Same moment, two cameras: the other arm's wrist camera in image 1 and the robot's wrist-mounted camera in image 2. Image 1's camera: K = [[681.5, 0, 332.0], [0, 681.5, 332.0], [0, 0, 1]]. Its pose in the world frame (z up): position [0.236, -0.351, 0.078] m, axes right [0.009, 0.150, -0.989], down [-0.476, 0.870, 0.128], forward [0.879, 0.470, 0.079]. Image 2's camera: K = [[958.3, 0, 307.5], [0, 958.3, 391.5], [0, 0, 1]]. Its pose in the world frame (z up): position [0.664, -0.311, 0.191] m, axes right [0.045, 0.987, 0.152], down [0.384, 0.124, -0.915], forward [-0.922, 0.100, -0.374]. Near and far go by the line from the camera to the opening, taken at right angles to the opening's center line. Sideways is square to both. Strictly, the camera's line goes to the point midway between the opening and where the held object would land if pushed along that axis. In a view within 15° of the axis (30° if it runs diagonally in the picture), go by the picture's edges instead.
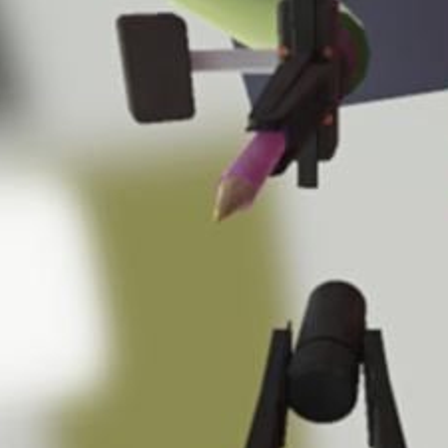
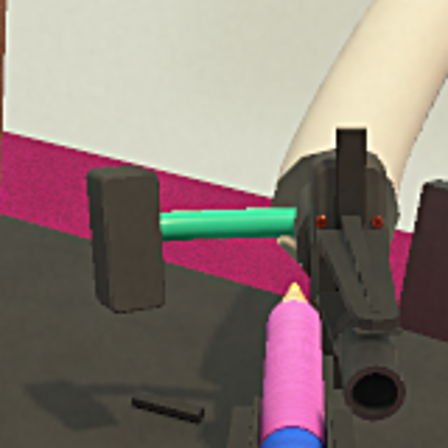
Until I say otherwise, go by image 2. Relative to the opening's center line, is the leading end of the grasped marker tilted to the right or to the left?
Right

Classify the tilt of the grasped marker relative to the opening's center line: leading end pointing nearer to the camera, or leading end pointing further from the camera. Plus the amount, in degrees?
0°

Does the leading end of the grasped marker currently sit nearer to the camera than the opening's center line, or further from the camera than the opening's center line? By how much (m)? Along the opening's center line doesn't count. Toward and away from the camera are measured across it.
0.0381 m nearer
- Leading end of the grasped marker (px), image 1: (216, 221)
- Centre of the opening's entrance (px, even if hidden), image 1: (337, 307)
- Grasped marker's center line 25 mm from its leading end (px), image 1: (235, 192)
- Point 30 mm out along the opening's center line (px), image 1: (344, 265)
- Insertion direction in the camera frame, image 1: [-0.09, 0.49, -0.87]
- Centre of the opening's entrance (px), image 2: (374, 393)
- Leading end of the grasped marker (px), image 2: (294, 285)
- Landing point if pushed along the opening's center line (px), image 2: (294, 277)
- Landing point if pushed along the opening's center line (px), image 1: (211, 228)

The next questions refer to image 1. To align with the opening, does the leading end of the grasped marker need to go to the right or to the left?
Right
